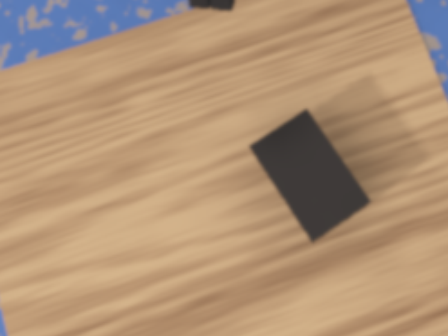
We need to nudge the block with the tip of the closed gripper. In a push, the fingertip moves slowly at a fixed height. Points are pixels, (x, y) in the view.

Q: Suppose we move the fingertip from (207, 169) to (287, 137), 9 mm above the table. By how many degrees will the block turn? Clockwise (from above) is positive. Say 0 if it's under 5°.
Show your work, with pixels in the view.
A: In the view, it goes mostly right.
The center of mass is at (309, 177).
The push's line passes above the center of mass.
Pushing right, above the center of mass, turns it clockwise.
Answer: 37
